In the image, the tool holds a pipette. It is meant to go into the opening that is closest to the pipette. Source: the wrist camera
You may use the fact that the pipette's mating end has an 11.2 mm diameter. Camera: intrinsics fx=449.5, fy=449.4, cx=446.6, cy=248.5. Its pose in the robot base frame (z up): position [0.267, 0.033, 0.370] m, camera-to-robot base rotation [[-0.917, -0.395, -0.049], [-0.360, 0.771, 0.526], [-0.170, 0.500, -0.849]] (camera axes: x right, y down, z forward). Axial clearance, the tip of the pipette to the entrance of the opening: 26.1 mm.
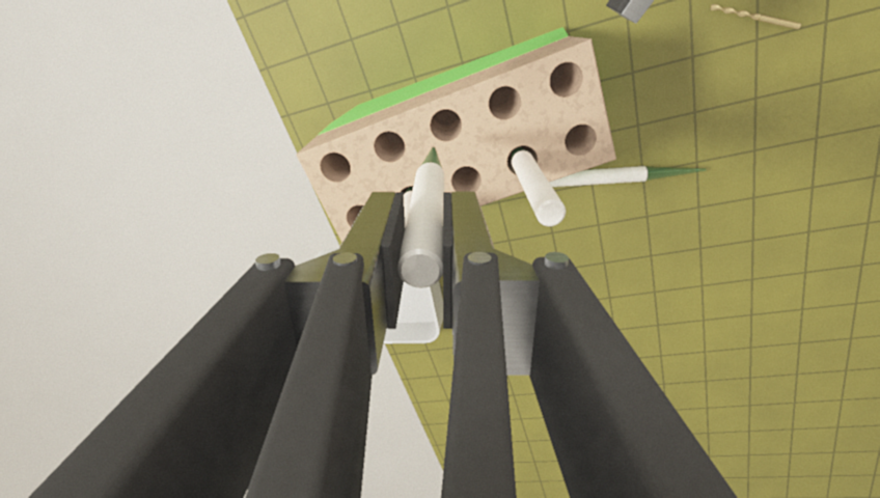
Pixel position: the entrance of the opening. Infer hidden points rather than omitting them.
(445, 125)
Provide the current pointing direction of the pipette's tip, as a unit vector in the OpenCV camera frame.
[0.00, -0.45, 0.89]
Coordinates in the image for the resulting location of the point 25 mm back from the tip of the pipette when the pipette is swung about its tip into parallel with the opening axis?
(432, 162)
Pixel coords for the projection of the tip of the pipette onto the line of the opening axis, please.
(445, 136)
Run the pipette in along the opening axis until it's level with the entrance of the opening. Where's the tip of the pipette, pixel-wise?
(434, 136)
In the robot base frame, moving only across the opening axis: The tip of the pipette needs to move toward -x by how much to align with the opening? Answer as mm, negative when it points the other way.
3.4
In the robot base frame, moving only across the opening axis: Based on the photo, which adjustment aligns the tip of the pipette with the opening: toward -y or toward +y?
-y
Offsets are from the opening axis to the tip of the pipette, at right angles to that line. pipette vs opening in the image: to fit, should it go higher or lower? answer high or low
high
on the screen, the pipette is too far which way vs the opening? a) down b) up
a
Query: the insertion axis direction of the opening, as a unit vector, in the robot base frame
[0.14, 0.12, -0.98]
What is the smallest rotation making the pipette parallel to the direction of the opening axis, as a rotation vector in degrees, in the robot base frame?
[0, 0, 0]
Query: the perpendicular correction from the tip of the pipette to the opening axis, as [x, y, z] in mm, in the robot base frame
[-3.4, -7.9, -1.5]
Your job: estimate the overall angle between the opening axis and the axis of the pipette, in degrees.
0
